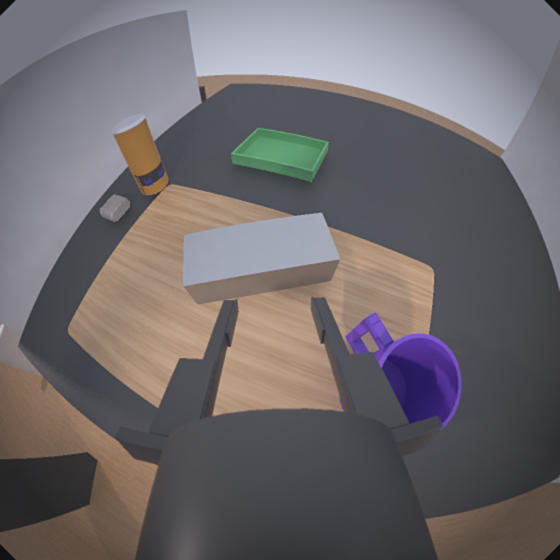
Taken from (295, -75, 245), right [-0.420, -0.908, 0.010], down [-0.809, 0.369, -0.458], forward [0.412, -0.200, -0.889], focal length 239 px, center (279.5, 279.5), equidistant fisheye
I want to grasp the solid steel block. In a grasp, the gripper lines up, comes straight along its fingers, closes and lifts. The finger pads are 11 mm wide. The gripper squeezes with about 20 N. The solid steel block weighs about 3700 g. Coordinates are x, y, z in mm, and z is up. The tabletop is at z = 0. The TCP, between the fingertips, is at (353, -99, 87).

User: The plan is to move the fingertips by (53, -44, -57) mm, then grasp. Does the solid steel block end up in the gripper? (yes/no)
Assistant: no

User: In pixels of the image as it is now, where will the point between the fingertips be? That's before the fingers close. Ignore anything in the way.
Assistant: (292, 265)

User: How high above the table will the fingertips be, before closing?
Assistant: 29 mm

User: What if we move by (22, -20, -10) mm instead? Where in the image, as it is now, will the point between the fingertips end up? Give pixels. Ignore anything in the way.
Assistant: (286, 276)

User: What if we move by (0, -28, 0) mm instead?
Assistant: (309, 290)
